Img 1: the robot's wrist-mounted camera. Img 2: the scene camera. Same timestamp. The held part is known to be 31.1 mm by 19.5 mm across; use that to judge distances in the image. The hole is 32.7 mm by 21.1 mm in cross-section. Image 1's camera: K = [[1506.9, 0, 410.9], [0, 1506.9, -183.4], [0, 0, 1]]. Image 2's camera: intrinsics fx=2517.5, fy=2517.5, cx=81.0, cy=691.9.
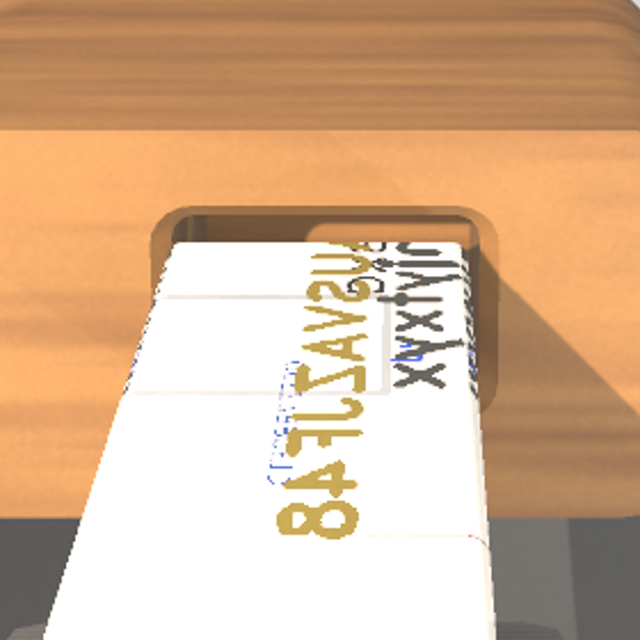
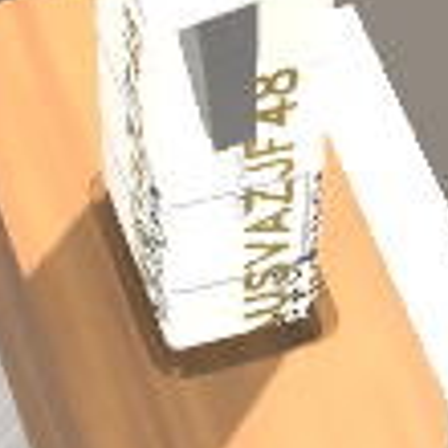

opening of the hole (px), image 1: (325, 315)
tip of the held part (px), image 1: (318, 326)
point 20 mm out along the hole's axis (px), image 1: (313, 428)
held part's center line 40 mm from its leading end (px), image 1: (288, 597)
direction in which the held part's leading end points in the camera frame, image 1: [0.00, -0.20, 0.98]
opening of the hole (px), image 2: (211, 252)
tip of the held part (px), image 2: (207, 241)
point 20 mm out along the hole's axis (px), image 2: (211, 148)
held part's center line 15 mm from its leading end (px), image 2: (207, 163)
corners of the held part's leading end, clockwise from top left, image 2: (100, 171), (241, 136), (317, 314), (170, 352)
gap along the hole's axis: 1.7 mm
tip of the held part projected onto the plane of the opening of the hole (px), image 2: (207, 249)
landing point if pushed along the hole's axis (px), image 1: (319, 318)

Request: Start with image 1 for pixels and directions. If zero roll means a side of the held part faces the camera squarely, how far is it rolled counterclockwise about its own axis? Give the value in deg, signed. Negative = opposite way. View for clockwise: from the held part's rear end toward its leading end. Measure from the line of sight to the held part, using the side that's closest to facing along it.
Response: 7

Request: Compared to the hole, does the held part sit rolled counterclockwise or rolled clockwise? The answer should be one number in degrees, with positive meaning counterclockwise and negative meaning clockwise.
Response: 0

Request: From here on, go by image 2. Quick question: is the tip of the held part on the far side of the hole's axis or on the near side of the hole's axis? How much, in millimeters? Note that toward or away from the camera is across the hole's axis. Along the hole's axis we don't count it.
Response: far side, 0.5 mm
